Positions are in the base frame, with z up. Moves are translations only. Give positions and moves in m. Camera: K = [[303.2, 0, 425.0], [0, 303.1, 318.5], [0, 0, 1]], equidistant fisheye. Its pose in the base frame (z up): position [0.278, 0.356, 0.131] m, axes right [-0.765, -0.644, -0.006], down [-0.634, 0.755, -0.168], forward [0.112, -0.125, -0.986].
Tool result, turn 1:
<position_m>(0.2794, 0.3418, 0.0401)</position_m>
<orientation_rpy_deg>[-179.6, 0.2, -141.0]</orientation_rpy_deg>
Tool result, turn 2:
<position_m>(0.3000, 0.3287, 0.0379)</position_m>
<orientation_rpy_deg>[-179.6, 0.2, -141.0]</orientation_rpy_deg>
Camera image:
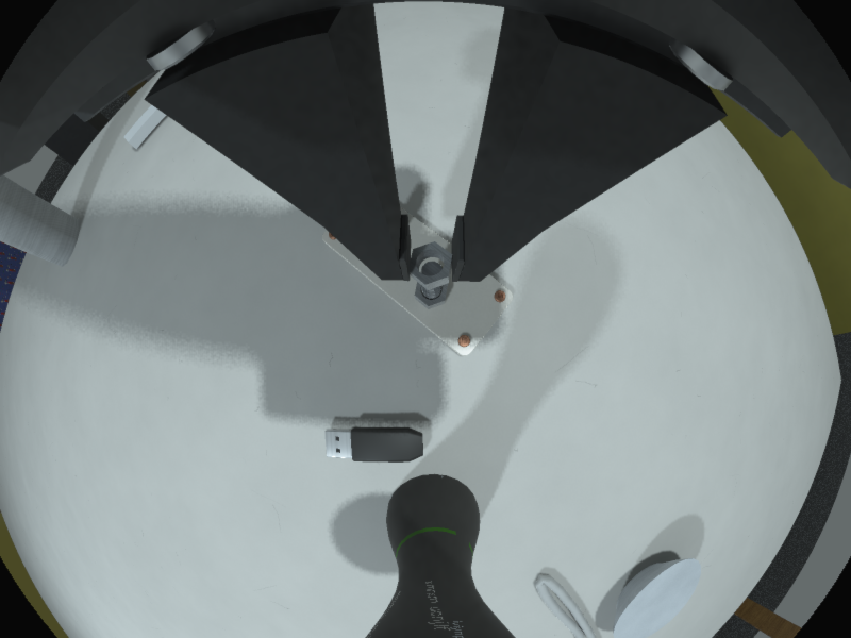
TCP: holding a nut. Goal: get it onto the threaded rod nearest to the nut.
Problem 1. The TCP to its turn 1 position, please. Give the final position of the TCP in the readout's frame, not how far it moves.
(0.2794, 0.3418, 0.0401)
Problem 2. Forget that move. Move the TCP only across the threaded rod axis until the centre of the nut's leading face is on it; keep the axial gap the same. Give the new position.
(0.3000, 0.3287, 0.0379)
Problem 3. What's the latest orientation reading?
[-179.6, 0.2, -141.0]
